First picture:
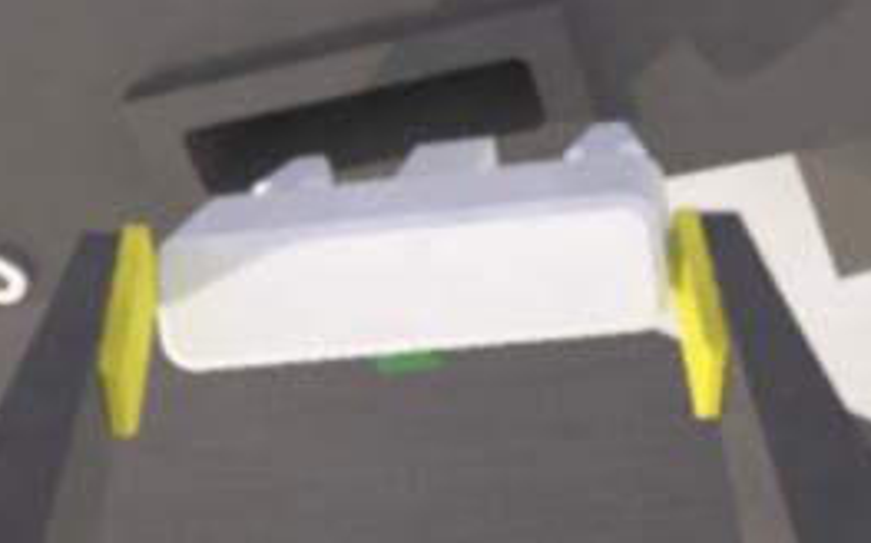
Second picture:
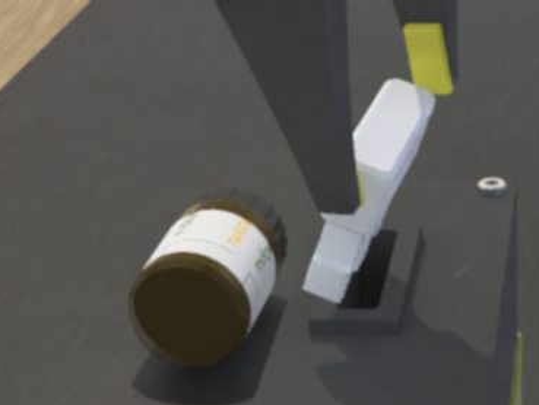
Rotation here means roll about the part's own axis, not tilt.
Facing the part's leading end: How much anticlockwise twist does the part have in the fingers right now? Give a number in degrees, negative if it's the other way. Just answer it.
-7.0
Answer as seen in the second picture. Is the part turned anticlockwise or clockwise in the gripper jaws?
Anticlockwise
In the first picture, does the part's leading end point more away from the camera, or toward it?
Away
